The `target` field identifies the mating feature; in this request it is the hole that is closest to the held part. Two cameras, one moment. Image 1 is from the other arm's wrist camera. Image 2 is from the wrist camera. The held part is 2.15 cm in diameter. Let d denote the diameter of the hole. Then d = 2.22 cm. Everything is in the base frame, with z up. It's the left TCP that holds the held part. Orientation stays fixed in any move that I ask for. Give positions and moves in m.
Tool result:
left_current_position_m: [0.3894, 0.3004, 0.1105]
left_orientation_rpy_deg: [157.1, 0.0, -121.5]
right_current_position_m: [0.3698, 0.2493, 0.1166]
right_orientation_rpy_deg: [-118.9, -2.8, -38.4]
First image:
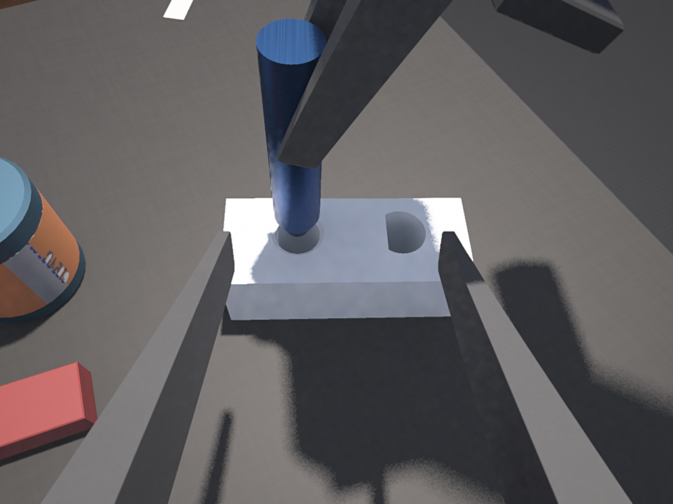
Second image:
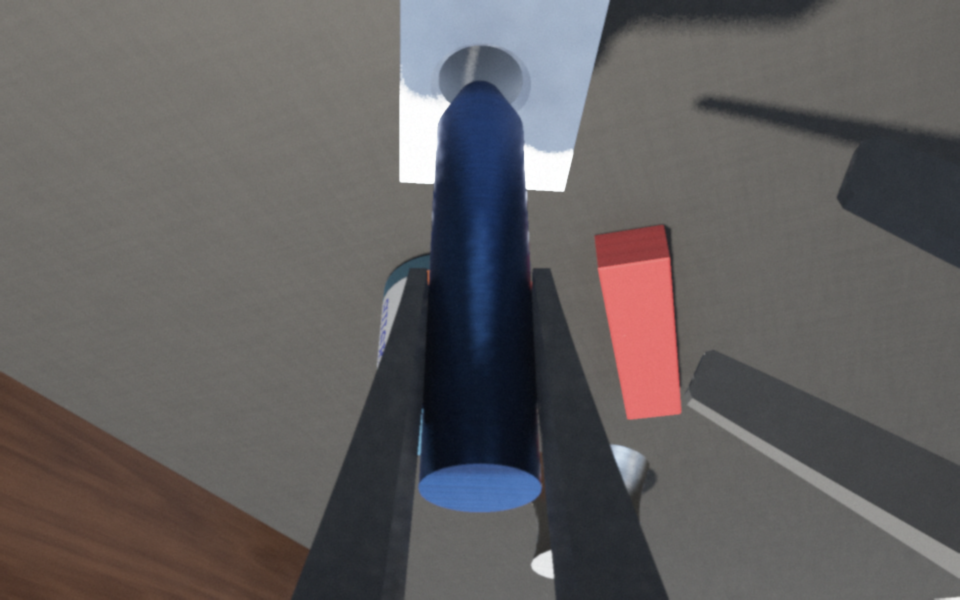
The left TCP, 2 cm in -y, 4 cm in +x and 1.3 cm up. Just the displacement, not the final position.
[0.0400, -0.0200, 0.0130]

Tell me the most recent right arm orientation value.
[-118.9, -2.8, -38.4]

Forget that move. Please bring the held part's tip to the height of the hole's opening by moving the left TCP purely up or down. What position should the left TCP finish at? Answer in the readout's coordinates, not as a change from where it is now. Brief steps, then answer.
Now at [0.3894, 0.3004, 0.1105]
Move by [0.0000, 0.0000, -0.0043]
x: 0.3894 + 0.0000 = 0.3894
y: 0.3004 + 0.0000 = 0.3004
z: 0.1105 - 0.0043 = 0.1062
=> [0.3894, 0.3004, 0.1062]
